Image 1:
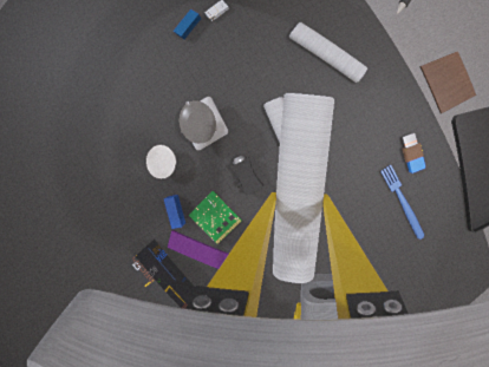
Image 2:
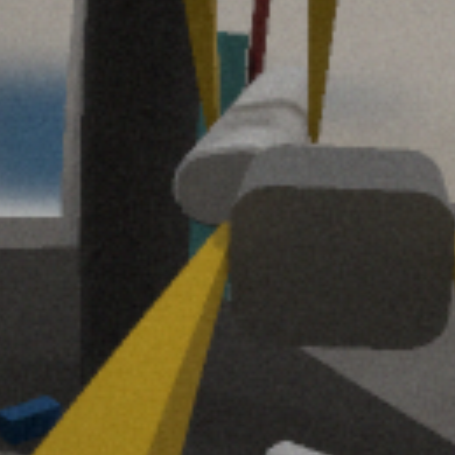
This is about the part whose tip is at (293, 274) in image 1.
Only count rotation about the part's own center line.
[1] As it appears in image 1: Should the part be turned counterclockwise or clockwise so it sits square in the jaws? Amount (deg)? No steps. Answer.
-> Counterclockwise, 9°
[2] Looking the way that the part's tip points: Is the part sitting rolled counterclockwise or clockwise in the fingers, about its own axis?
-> Clockwise
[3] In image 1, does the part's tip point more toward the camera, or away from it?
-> Away
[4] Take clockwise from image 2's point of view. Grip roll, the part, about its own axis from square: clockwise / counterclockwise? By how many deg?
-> Counterclockwise, 9°
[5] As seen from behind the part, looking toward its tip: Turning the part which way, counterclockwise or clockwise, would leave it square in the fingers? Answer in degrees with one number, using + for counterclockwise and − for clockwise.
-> 9
